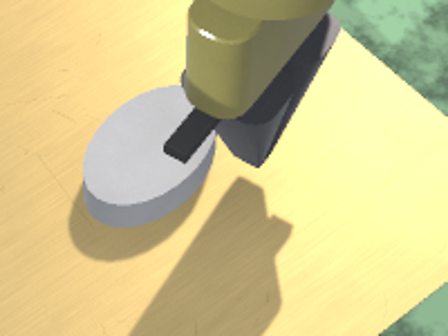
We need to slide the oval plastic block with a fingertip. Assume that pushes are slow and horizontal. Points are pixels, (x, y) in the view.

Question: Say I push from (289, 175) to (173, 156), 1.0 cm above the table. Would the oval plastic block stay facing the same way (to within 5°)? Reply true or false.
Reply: true

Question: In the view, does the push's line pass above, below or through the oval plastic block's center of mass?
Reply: Through it

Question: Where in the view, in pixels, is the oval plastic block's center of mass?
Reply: (150, 155)
